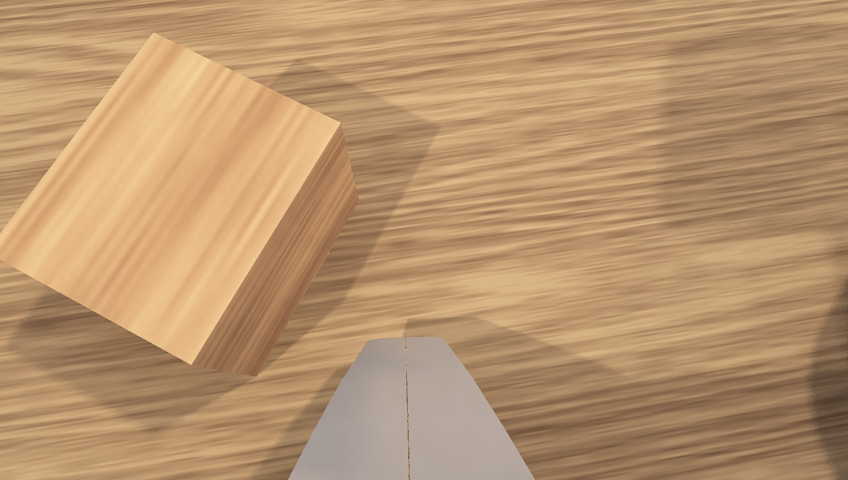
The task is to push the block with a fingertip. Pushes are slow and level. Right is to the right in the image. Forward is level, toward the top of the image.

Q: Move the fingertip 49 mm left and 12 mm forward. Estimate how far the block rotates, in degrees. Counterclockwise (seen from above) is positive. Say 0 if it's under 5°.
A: -41

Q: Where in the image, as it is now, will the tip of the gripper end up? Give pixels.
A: (175, 284)

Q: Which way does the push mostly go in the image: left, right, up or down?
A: left

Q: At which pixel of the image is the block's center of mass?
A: (209, 220)

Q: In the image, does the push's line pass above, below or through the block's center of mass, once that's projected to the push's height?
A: Below it

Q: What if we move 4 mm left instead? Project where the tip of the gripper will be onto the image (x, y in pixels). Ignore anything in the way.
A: (384, 344)
